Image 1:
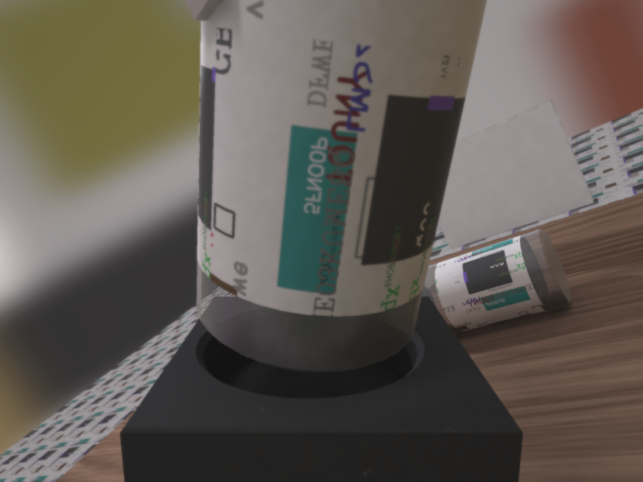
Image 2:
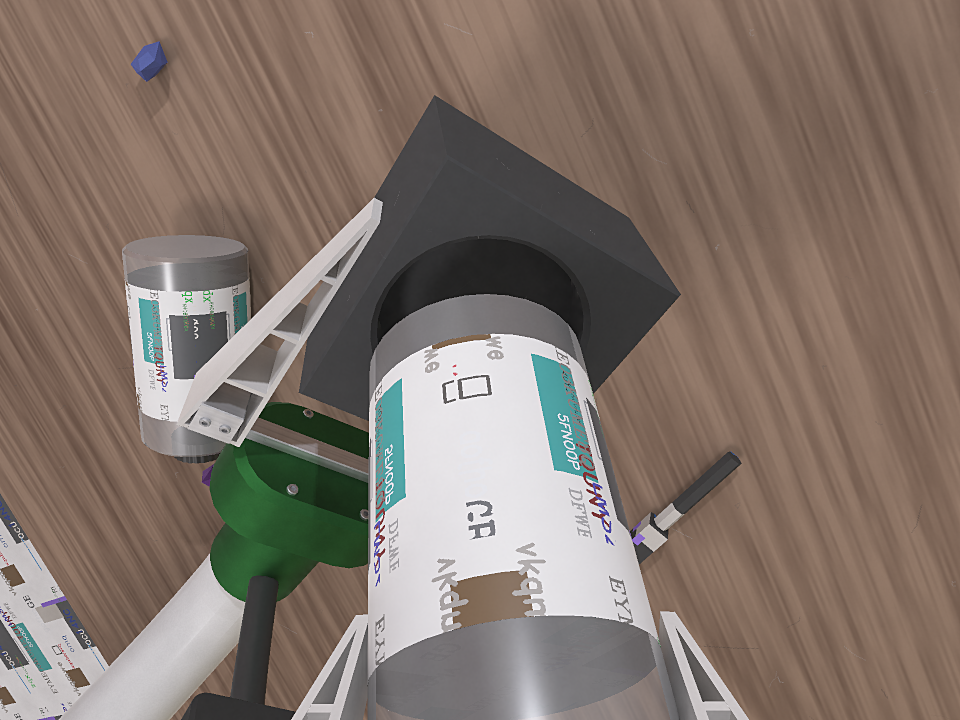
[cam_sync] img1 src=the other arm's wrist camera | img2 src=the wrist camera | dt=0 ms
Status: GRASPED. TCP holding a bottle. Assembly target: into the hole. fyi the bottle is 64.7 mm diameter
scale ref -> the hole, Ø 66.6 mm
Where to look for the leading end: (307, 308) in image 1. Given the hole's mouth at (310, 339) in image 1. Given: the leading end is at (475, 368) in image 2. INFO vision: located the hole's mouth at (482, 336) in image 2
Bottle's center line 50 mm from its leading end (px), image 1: (326, 143)
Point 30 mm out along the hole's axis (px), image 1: (310, 247)
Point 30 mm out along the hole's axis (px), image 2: (493, 394)
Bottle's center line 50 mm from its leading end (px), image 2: (494, 510)
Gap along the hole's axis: 12.2 mm
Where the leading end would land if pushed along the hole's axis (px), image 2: (472, 345)
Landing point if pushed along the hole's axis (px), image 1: (307, 345)
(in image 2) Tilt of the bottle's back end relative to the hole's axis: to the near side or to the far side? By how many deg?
Far side, 12 degrees
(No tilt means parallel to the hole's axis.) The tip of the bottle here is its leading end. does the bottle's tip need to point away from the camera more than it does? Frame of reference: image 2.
yes
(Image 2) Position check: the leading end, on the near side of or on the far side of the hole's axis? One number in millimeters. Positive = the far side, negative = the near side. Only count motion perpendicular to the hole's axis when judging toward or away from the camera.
2.7
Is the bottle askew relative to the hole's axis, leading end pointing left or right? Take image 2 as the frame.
Right
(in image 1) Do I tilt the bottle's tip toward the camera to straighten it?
Yes.
